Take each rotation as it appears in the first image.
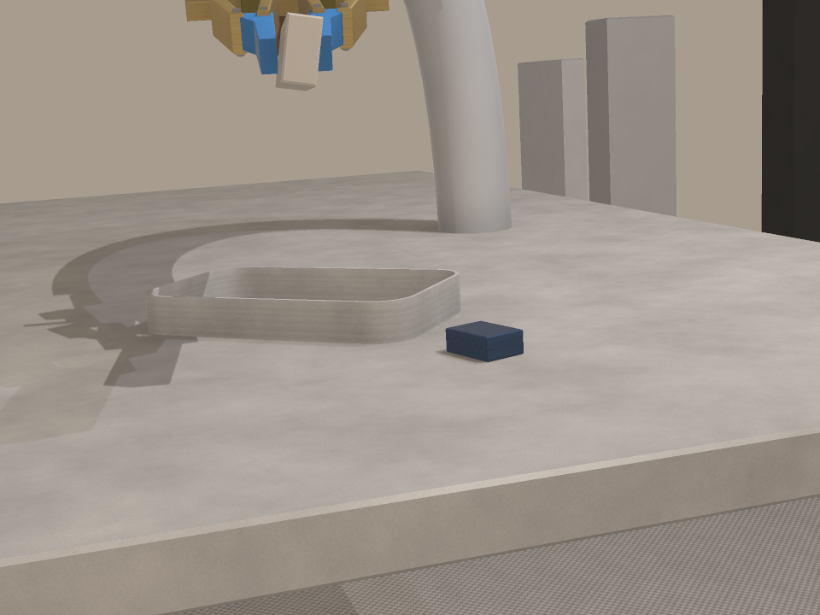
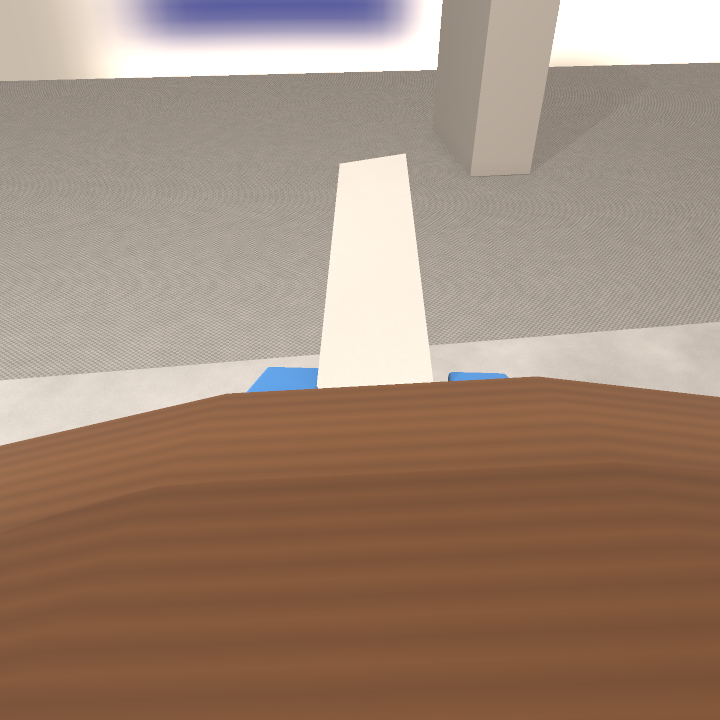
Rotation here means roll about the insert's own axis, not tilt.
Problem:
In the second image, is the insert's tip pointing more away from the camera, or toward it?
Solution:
away
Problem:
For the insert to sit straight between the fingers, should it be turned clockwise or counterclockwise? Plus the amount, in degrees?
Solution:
10° counterclockwise
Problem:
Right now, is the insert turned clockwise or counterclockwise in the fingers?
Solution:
clockwise
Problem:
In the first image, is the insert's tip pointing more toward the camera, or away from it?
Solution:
toward
